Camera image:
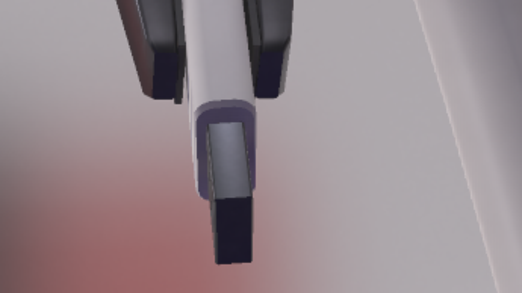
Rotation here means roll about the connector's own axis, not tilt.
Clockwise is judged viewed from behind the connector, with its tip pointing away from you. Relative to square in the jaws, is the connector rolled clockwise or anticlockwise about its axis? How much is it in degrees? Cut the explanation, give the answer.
5 degrees clockwise
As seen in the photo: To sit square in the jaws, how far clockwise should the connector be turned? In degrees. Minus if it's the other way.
5
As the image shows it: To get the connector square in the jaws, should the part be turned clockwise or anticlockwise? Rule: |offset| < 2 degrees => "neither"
Clockwise
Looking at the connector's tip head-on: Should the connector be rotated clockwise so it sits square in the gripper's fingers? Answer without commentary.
Yes
